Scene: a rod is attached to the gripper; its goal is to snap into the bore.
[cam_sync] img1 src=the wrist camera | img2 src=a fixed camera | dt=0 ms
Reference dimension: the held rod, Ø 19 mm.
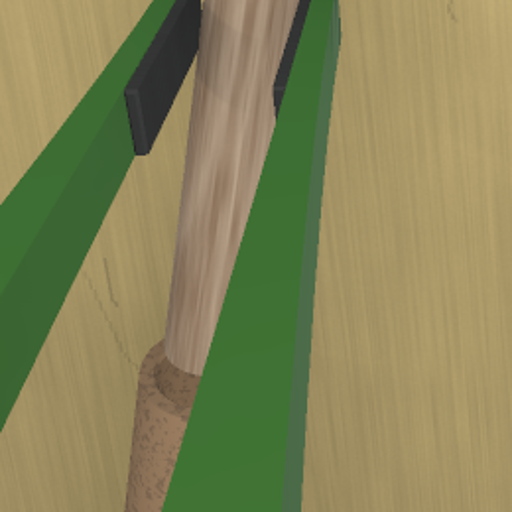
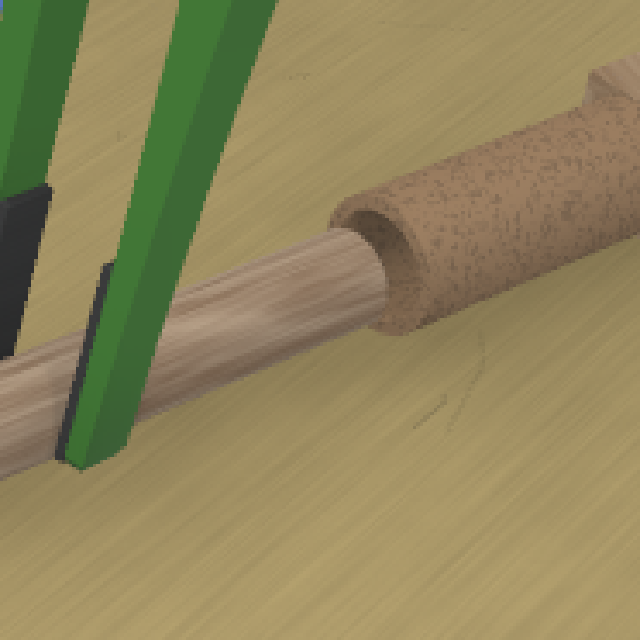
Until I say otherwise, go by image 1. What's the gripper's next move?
It's lined up and straight, so push it straight in.
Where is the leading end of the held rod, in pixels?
(210, 347)
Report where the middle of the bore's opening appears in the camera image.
(207, 370)
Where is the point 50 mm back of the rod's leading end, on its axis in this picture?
(237, 132)
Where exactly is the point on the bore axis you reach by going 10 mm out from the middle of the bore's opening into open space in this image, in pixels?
(212, 329)
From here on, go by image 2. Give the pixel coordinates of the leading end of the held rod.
(354, 275)
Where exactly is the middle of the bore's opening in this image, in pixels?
(377, 265)
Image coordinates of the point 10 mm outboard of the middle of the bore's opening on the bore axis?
(337, 281)
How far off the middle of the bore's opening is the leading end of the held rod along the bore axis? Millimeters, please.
6 mm
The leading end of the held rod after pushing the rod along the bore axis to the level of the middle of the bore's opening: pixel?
(377, 265)
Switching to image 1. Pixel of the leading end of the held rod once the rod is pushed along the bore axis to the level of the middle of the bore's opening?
(207, 370)
